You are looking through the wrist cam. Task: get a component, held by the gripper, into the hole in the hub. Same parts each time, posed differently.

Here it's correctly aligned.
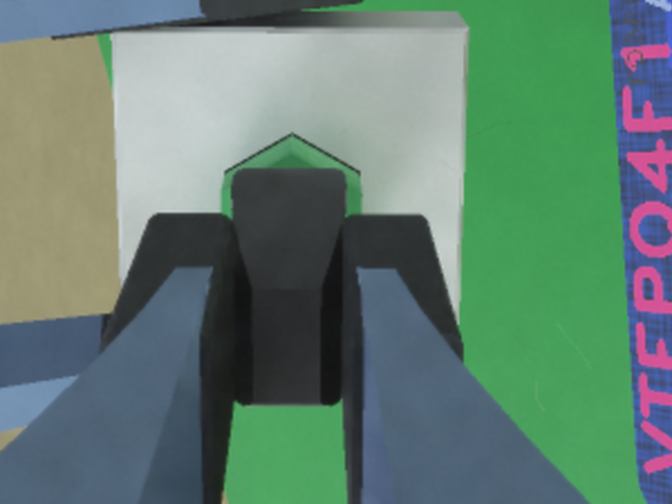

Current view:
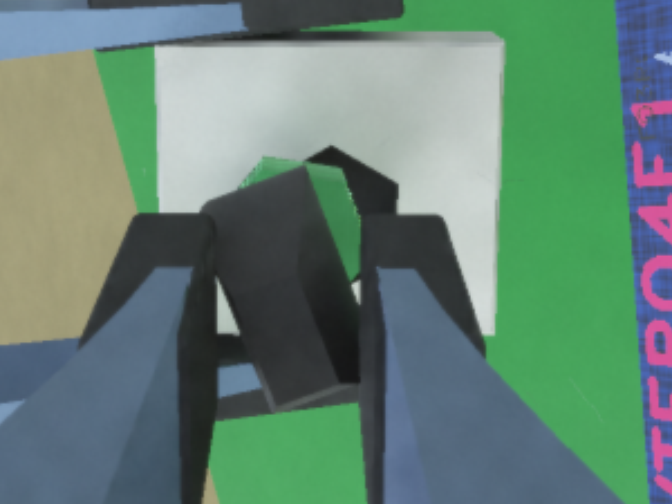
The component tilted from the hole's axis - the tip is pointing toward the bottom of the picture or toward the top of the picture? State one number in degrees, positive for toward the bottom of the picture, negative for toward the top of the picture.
0
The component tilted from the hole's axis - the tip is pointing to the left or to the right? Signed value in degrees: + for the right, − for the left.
0
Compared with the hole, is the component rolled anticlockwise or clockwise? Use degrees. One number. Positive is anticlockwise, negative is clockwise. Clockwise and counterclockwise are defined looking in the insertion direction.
21
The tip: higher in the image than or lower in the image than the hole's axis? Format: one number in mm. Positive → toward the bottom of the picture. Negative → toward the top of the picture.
0.0
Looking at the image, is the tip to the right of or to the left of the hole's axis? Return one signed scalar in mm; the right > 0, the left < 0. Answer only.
-4.8
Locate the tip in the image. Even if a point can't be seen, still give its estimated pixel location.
(291, 225)
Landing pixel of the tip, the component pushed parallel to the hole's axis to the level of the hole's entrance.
(292, 221)
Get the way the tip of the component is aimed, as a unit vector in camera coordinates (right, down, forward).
[0.00, -0.27, 0.96]
